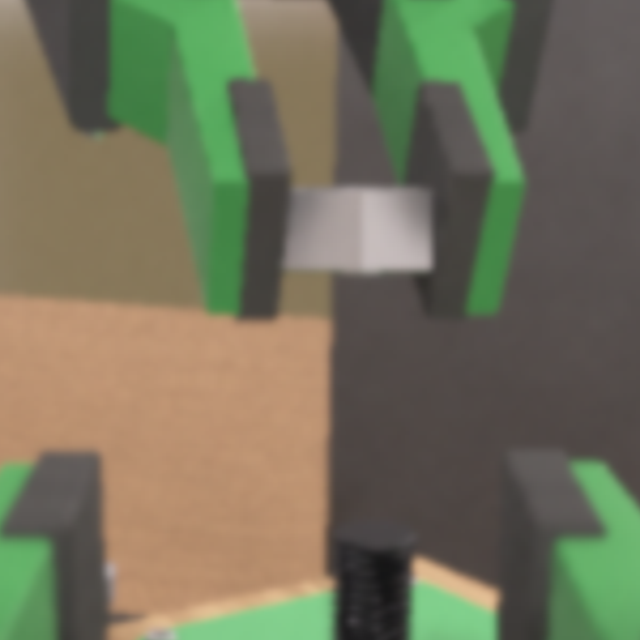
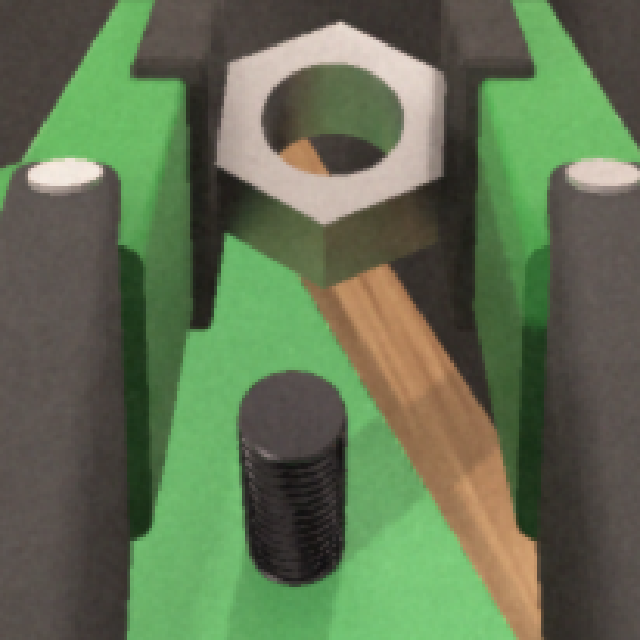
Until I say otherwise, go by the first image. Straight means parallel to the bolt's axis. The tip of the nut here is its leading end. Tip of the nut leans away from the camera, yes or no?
No
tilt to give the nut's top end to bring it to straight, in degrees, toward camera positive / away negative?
+5.3°
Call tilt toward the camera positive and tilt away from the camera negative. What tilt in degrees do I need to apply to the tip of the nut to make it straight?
-5.3°
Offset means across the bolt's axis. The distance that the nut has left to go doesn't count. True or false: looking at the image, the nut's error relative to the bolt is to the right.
False
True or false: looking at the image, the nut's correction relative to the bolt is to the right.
True
